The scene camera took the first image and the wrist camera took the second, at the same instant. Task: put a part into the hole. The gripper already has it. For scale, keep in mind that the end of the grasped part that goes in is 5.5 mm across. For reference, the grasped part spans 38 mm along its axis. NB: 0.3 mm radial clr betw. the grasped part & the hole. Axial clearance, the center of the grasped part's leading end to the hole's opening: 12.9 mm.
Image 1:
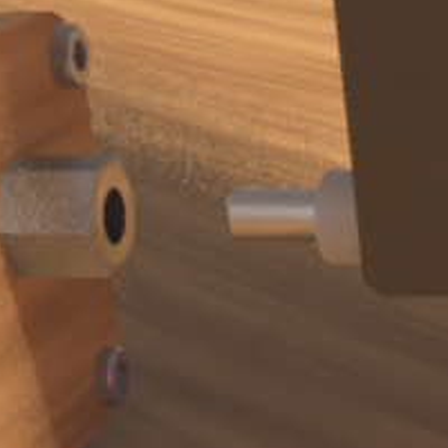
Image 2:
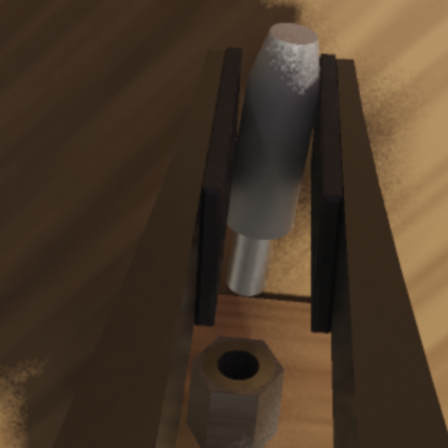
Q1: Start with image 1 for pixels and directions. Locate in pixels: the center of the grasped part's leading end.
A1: [232, 214]
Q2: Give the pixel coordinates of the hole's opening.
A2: [114, 216]
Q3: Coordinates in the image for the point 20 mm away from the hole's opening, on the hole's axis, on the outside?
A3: [297, 216]
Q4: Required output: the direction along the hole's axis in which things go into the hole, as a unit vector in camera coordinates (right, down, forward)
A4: [-0.97, -0.03, 0.24]
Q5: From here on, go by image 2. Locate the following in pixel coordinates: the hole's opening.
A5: [238, 365]
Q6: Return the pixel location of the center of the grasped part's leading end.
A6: [244, 287]
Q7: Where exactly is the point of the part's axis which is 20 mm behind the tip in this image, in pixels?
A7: [269, 159]
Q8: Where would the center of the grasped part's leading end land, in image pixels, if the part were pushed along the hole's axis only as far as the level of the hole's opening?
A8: [236, 365]
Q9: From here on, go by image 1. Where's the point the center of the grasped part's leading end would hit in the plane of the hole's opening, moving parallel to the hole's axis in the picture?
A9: [114, 214]
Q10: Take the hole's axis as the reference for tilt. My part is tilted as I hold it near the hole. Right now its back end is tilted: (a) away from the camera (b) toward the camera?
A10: b
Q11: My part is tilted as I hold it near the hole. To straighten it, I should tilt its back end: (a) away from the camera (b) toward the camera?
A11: a
